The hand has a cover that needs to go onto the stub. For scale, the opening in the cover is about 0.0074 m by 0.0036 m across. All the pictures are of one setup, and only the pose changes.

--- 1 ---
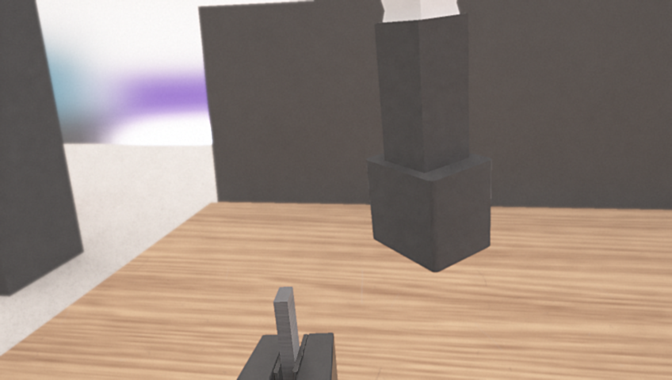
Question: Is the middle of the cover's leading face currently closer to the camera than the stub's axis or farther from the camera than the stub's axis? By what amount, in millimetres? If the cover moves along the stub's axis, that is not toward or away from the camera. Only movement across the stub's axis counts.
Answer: Closer, 5.5 mm
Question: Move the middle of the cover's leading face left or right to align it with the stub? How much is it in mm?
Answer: Left, 31.0 mm
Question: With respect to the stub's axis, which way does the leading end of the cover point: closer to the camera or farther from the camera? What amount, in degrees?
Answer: Farther, 7°
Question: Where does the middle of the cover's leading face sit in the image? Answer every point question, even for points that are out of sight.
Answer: (429, 242)
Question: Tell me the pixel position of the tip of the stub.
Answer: (283, 293)

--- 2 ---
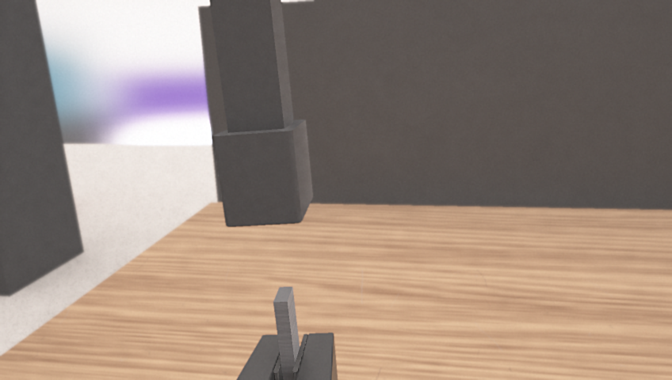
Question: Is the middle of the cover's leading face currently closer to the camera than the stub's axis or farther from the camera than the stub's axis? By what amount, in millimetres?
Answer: 0.0 mm
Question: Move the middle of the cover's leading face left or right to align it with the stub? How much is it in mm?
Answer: 0.0 mm
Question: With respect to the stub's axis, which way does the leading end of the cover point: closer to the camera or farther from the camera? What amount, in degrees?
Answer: 0°
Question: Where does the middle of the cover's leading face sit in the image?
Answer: (273, 211)
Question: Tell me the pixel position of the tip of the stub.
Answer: (283, 293)

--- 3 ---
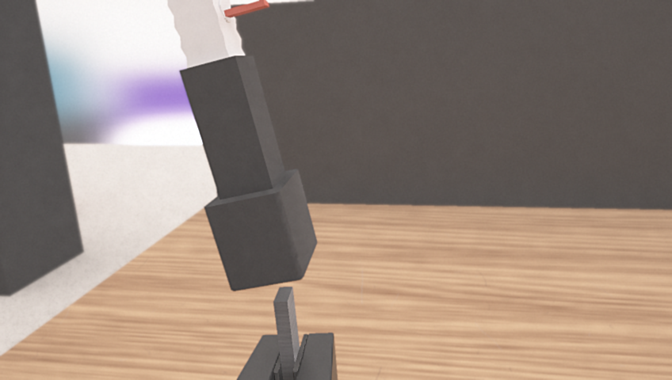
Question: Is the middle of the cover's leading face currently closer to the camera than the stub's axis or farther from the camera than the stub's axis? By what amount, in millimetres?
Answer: Closer, 2.4 mm
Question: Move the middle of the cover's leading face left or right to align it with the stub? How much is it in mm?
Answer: Right, 0.4 mm
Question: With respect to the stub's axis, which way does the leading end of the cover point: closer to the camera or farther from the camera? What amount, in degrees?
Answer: Closer, 2°
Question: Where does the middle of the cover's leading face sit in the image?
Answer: (277, 265)
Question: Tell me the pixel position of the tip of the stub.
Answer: (283, 293)
